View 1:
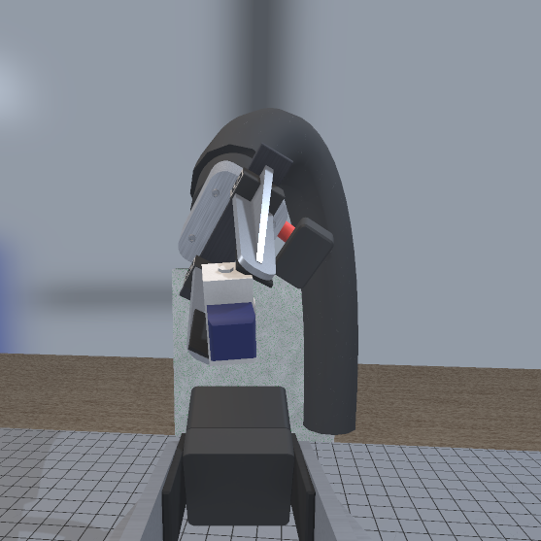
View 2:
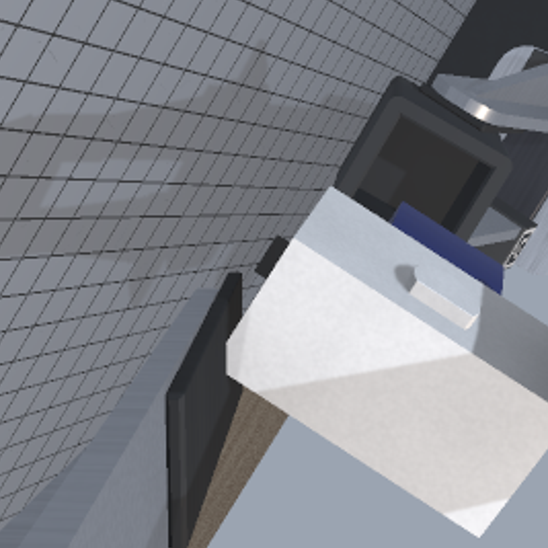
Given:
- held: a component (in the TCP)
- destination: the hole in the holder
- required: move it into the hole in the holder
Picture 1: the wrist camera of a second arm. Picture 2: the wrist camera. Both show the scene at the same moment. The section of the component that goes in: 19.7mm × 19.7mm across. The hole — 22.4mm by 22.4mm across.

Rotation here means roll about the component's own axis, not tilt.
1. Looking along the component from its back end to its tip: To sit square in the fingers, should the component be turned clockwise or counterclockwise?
Counterclockwise
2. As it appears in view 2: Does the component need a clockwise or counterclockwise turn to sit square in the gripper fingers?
Counterclockwise
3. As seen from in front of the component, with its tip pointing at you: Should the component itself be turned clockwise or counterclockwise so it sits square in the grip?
Clockwise
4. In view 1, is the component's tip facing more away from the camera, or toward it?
Toward
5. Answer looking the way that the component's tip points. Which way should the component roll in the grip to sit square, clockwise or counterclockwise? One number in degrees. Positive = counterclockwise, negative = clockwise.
+31
